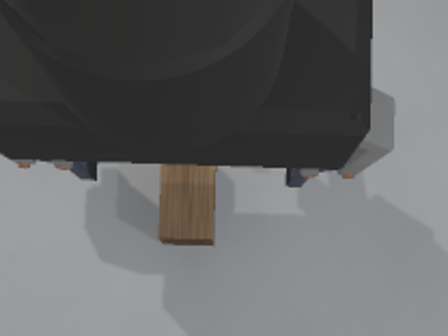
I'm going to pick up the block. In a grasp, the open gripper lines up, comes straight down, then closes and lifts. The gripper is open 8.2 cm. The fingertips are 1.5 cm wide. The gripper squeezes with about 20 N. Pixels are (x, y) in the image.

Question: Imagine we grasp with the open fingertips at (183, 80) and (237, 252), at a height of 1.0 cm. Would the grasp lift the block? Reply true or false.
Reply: false
